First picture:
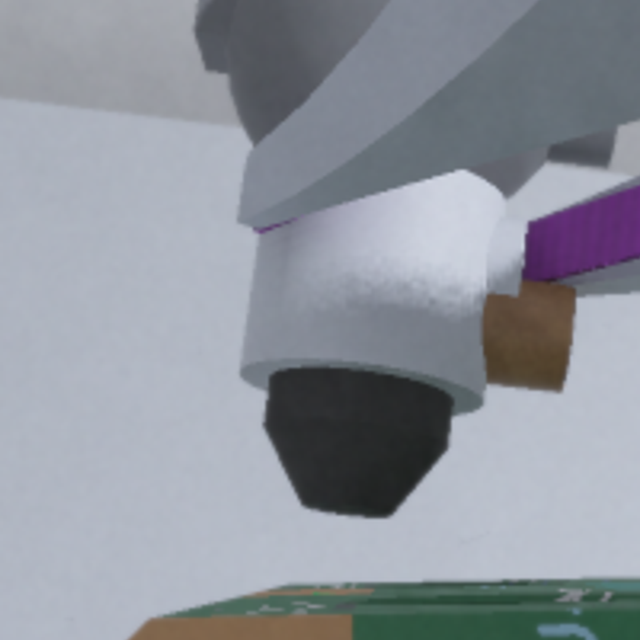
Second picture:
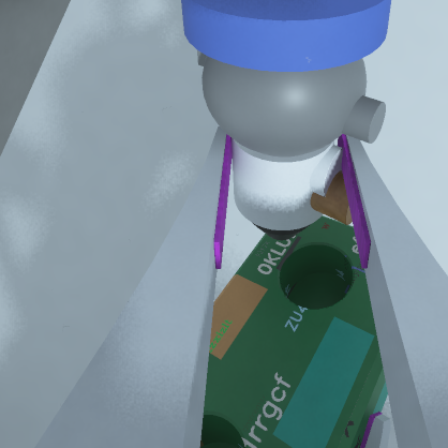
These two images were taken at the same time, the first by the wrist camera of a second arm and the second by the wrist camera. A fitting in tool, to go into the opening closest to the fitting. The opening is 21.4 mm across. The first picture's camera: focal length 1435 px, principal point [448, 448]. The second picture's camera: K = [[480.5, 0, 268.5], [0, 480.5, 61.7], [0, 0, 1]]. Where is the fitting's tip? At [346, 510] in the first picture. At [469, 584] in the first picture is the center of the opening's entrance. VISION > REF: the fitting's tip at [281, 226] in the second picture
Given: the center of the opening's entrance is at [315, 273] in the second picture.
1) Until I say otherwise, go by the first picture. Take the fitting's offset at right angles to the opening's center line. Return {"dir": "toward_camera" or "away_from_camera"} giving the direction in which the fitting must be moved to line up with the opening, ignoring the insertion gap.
{"dir": "toward_camera"}

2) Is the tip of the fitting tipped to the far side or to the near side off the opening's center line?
near side

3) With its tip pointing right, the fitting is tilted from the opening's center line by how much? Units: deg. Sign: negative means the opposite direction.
-8

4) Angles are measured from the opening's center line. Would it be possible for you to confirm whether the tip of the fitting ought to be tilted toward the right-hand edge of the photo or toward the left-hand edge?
It ought to be tilted toward the right-hand edge.

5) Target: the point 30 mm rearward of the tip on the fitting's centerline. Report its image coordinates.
[379, 252]

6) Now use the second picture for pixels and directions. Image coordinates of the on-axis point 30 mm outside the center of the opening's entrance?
[302, 198]

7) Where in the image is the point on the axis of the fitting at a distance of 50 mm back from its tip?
[283, 86]

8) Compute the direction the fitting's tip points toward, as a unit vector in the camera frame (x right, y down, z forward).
[0.00, 0.88, 0.48]

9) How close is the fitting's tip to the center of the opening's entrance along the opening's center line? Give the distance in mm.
8.3 mm

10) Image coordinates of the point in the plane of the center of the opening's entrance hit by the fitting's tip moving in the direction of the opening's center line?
[285, 245]

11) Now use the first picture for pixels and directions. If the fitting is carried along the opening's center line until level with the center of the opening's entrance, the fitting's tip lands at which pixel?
[347, 585]
